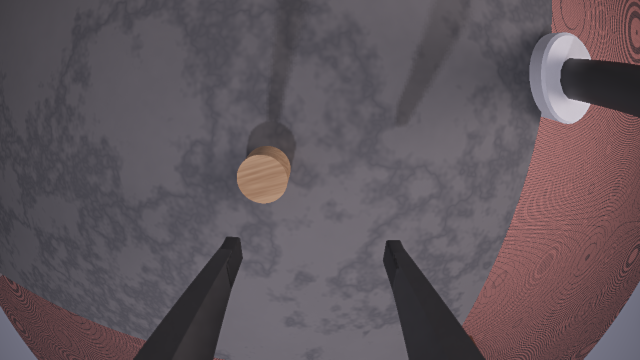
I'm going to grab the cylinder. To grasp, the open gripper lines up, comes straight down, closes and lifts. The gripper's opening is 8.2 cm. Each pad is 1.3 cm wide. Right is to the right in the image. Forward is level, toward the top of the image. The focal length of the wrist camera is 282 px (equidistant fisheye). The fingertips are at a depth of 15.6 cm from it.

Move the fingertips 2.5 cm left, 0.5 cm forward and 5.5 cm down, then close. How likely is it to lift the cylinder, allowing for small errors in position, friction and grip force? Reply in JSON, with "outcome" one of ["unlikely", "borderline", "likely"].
{"outcome": "unlikely"}
